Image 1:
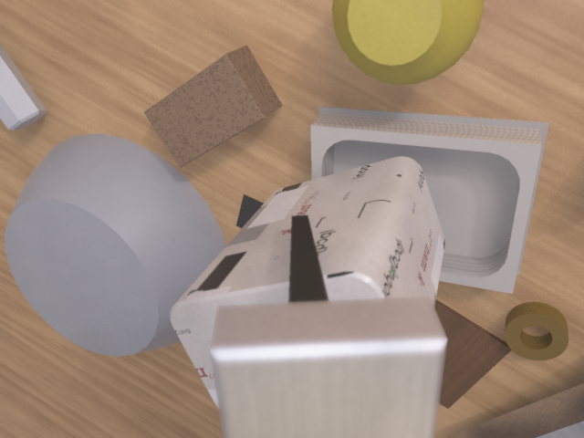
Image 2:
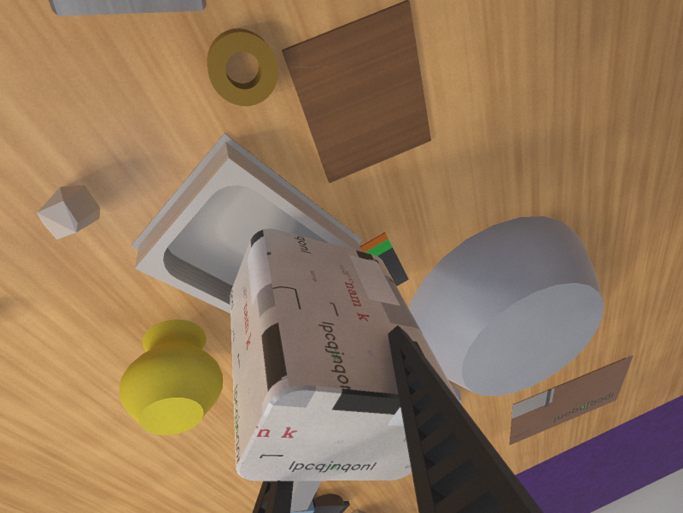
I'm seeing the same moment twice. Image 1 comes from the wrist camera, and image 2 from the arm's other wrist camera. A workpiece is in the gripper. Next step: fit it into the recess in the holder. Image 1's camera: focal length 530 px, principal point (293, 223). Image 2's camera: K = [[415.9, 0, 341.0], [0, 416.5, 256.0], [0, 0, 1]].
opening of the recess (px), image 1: (412, 209)
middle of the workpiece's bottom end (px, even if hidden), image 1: (354, 222)
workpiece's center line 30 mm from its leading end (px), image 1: (332, 265)
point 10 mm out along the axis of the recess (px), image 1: (406, 223)
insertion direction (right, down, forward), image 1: [0.36, -0.46, 0.81]
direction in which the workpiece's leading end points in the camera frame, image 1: [0.32, -0.45, 0.84]
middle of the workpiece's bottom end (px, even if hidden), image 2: (308, 280)
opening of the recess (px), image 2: (261, 264)
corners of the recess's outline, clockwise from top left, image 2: (230, 173), (355, 262), (284, 330), (150, 266)
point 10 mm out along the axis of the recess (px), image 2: (264, 279)
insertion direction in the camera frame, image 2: [-0.28, -0.57, 0.77]
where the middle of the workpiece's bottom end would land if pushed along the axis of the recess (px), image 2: (307, 275)
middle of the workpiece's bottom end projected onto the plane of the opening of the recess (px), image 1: (356, 217)
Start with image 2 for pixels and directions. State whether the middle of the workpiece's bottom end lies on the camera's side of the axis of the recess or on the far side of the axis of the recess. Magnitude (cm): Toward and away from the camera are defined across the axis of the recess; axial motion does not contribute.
far side, 1.23 cm
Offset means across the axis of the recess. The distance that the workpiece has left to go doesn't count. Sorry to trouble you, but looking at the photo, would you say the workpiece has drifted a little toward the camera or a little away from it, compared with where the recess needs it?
away
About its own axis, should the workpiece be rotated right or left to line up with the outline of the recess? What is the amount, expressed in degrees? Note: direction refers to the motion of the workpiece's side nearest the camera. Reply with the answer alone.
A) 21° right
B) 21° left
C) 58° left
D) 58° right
A
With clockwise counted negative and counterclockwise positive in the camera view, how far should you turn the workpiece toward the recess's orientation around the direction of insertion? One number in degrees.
-21°
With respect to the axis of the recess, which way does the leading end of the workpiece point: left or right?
right
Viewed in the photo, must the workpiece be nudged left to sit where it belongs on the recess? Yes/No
Yes
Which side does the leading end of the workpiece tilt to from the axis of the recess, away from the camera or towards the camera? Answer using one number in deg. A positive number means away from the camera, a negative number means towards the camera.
2
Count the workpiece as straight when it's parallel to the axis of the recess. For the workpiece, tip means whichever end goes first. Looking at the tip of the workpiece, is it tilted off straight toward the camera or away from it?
Away
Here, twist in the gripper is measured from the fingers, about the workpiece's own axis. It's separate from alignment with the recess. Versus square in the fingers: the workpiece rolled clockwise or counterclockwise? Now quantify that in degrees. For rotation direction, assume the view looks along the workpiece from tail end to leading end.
counterclockwise, 21°
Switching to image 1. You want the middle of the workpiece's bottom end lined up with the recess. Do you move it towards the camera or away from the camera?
towards
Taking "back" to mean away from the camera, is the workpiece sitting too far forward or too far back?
too far back
